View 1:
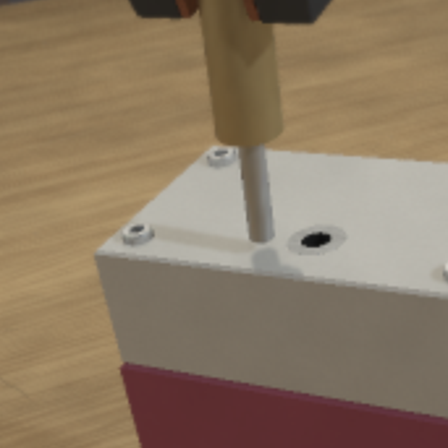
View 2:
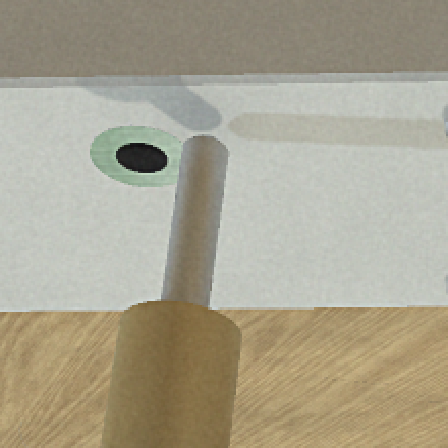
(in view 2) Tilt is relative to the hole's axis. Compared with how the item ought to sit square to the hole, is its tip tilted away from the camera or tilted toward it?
Toward it

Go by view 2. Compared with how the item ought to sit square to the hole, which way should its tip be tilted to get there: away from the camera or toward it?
Away from the camera

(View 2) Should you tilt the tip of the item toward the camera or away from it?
away

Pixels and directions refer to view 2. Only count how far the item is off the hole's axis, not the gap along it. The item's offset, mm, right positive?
5 mm

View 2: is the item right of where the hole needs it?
yes

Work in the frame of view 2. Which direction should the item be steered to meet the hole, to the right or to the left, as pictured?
It should be steered to the left.

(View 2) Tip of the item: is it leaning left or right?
Right.

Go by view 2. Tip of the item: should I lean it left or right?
Left.

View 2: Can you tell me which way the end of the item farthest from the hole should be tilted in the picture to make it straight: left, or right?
Right

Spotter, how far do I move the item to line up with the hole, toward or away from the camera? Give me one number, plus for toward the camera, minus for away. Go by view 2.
-6 mm

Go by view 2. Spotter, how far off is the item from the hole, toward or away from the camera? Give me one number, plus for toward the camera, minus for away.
+6 mm
